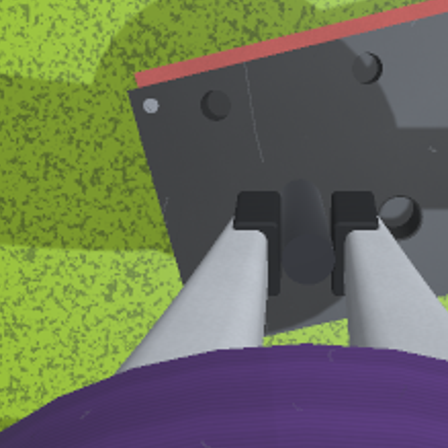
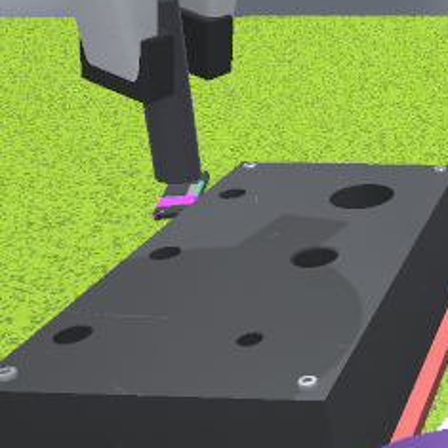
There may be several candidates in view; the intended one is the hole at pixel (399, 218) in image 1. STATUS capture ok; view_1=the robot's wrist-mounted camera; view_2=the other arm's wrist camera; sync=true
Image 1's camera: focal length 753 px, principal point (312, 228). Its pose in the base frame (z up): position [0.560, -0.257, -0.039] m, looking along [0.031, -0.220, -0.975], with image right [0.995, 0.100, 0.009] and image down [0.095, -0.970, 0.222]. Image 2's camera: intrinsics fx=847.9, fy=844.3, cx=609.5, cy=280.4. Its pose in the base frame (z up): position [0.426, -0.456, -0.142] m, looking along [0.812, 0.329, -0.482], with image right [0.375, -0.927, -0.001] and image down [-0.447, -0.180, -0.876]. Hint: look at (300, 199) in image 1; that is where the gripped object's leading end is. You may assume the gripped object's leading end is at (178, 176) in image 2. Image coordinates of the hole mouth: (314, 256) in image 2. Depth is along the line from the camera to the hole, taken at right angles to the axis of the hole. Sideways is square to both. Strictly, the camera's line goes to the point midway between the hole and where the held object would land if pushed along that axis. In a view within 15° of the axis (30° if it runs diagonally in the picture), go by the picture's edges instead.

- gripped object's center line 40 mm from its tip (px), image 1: (308, 257)
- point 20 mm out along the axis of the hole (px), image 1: (409, 234)
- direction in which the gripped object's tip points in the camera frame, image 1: [-0.05, -0.31, 0.95]
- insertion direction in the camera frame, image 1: [-0.01, -0.22, 0.98]
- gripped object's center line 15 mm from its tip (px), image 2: (169, 115)
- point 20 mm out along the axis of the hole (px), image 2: (302, 190)
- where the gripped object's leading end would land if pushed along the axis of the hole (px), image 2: (211, 299)
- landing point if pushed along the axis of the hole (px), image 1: (301, 177)
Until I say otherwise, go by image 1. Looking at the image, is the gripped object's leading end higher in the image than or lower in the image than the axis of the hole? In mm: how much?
higher, 11.8 mm
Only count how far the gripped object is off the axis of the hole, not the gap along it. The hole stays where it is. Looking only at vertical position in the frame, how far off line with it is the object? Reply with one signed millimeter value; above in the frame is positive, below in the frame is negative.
+11.8 mm
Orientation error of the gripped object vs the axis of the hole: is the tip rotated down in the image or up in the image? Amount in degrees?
up, 5.2°
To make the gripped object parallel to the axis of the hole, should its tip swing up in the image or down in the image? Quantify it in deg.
down, 5.2°
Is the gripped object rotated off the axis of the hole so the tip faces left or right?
left
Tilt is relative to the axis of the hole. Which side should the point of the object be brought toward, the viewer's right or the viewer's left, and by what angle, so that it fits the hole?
The viewer's right, 2.6°
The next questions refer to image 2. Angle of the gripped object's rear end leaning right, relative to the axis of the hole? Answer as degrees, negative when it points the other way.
+5.7
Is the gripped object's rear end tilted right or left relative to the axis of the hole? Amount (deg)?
right, 5.7°
